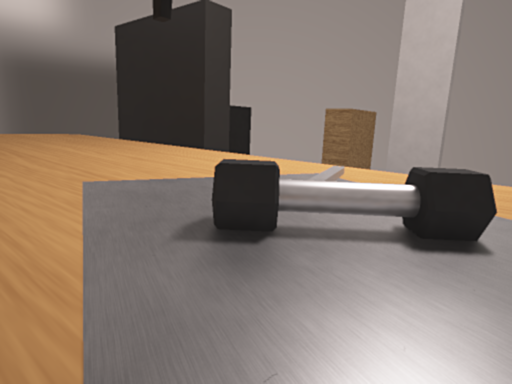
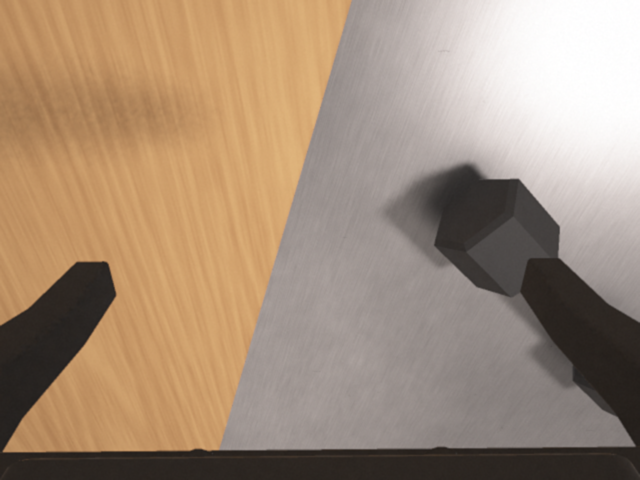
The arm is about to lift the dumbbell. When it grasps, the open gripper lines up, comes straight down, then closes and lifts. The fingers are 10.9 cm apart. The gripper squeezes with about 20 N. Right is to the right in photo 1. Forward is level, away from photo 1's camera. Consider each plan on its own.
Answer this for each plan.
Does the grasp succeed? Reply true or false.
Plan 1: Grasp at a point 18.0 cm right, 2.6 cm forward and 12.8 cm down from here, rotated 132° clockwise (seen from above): true
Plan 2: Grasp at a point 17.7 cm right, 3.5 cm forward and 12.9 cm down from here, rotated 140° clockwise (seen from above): true
